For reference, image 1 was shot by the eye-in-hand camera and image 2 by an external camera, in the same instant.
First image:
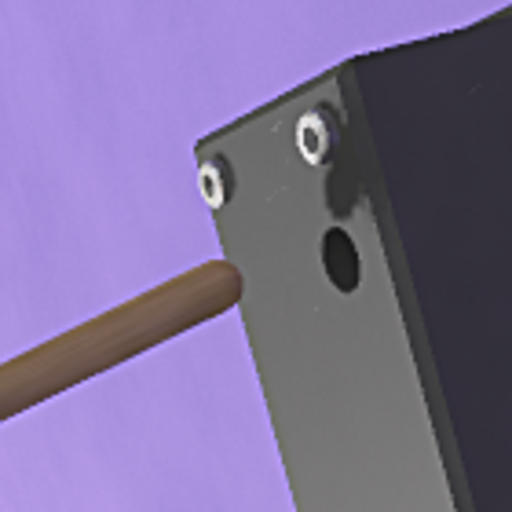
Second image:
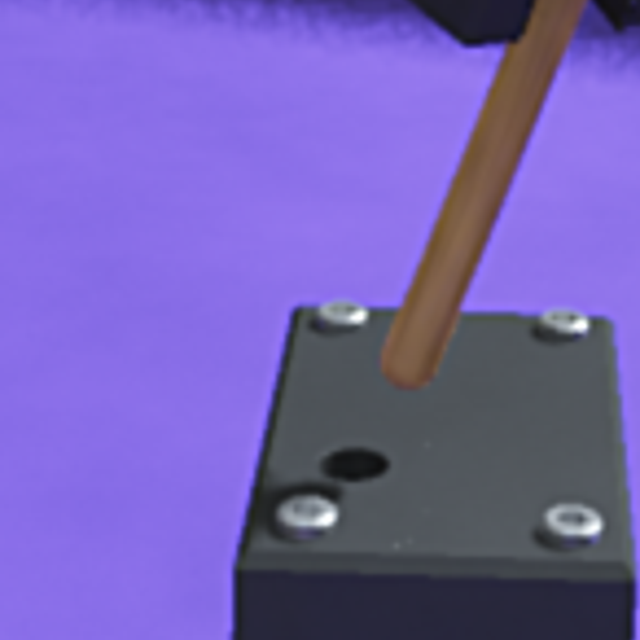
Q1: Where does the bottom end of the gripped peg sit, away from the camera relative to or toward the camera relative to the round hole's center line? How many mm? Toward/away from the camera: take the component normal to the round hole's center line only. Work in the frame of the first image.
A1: away, 3.8 mm
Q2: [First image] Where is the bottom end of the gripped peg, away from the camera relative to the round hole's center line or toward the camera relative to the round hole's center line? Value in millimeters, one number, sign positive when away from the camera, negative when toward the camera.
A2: 3.8
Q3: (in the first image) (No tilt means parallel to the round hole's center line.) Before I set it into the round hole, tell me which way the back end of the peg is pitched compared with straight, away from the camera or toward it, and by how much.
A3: Away from the camera by 19.6°
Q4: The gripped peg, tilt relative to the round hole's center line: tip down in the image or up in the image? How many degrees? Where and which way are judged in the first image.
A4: up, 9.6°
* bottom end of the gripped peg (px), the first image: [240, 274]
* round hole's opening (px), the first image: [340, 259]
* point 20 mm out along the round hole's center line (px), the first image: [148, 318]
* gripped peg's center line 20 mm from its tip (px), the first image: [50, 368]
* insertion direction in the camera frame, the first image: [0.92, -0.29, 0.26]
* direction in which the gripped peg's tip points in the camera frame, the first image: [0.89, -0.44, -0.09]
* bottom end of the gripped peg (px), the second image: [398, 386]
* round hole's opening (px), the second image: [352, 464]
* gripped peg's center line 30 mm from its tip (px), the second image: [527, 69]
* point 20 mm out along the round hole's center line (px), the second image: [359, 254]
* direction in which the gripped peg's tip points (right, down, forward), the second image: [-0.38, 0.92, 0.08]
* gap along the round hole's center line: 8.3 mm
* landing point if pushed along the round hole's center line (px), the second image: [395, 472]
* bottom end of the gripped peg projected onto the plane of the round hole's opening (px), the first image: [316, 251]
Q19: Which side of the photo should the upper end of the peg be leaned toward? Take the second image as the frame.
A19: The left.
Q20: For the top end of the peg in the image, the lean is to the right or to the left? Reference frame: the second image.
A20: right
